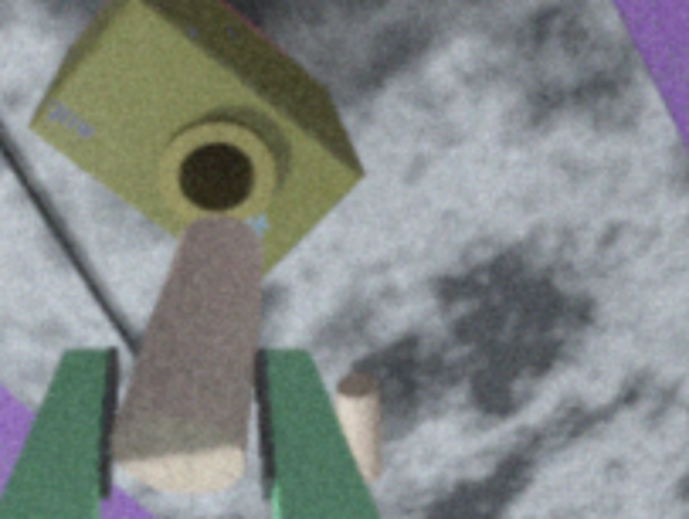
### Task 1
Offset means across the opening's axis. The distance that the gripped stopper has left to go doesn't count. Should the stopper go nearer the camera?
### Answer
No
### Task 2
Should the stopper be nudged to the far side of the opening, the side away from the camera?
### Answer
Yes
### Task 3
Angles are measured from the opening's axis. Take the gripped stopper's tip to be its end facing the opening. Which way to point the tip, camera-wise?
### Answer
Away from the camera.
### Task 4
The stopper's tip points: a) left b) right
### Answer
b
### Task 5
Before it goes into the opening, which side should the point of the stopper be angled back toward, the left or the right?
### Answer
It should be angled back toward the left.
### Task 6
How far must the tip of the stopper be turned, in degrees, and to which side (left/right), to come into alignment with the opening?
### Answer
9 degrees, left
